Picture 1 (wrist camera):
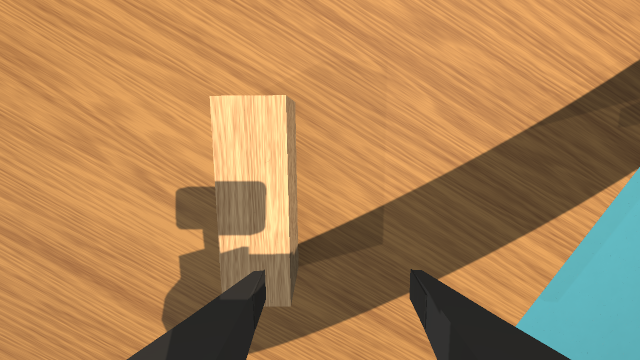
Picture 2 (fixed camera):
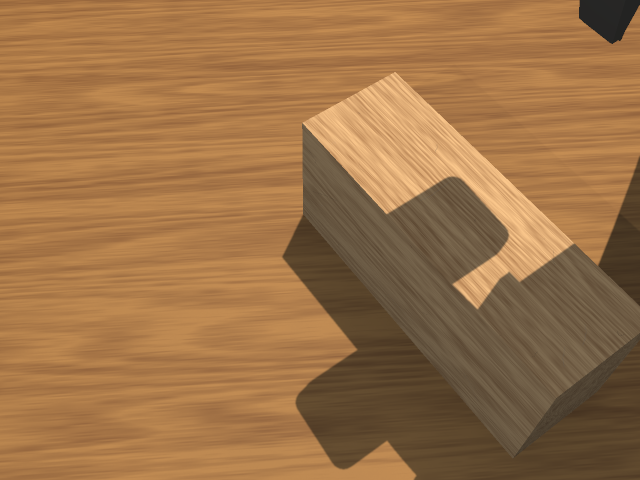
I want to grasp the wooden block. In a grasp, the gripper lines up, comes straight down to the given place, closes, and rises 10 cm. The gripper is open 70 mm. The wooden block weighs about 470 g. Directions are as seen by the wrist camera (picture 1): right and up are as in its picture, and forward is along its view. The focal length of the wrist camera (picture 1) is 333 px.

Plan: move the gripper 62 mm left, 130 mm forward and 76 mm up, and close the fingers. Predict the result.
It's held firmly, and lifts cleanly.
